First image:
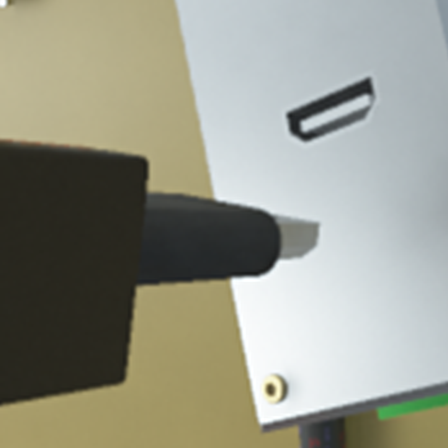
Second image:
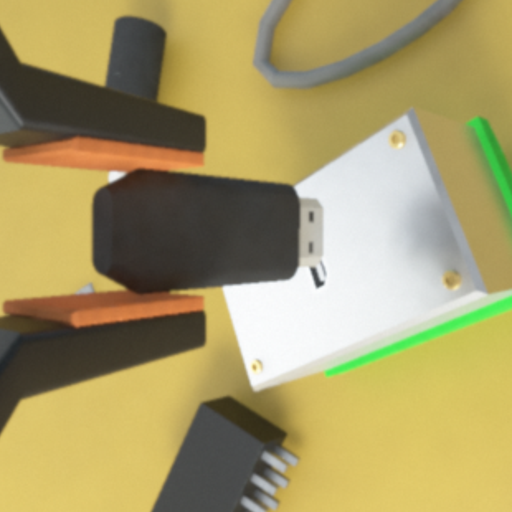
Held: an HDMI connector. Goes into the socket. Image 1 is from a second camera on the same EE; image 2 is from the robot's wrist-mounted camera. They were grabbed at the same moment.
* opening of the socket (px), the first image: (331, 113)
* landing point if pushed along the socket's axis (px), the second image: (363, 232)
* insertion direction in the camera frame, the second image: [0.56, 0.00, 0.83]
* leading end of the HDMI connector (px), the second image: (315, 232)

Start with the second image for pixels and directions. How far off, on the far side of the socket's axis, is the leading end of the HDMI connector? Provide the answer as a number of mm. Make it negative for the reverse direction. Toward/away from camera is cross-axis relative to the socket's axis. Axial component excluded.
-15

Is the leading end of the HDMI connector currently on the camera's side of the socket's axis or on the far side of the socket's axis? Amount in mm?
camera's side, 15 mm
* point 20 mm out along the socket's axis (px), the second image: (253, 262)
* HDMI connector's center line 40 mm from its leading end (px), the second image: (147, 231)
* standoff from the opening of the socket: 17 mm

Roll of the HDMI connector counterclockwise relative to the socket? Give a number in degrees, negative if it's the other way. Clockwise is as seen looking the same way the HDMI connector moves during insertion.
-24

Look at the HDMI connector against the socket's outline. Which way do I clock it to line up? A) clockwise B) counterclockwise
B
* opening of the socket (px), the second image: (313, 258)
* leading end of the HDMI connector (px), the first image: (271, 232)
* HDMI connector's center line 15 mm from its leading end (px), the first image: (179, 234)
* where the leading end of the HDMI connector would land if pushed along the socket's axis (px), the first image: (356, 233)
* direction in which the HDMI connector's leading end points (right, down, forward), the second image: [0.54, 0.01, 0.84]

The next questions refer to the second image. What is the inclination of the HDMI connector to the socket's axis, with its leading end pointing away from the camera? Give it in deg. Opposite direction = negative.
1
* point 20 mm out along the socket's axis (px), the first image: (227, 96)

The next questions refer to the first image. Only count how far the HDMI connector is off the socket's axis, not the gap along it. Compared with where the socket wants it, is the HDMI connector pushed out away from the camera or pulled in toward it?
Pulled in
